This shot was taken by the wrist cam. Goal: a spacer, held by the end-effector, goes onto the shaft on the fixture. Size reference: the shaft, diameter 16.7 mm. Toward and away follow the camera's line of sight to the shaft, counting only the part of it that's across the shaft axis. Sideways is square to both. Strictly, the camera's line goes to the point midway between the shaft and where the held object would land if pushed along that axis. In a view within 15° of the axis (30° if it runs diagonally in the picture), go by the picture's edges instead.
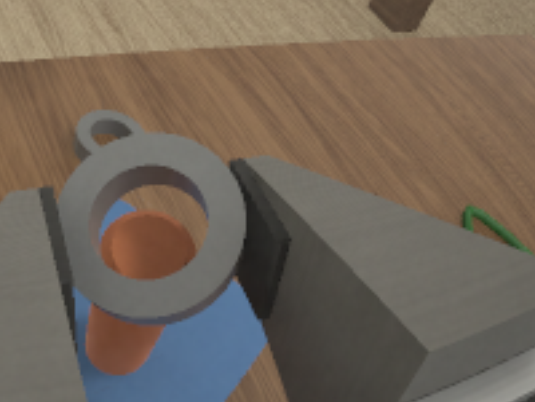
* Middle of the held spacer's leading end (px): (154, 236)
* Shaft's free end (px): (149, 248)
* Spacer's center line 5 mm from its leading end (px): (150, 227)
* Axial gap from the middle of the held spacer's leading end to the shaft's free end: 5 mm
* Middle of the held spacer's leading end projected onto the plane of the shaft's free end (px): (150, 249)
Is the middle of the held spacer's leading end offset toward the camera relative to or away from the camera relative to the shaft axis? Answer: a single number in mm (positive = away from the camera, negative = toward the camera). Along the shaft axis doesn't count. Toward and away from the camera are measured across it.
0
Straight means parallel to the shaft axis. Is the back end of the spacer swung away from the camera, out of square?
No
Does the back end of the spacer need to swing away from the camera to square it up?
Yes
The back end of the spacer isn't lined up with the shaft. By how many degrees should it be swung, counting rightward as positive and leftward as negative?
+11.1°
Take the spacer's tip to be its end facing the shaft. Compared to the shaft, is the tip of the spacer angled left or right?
Right.
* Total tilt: 16.8°
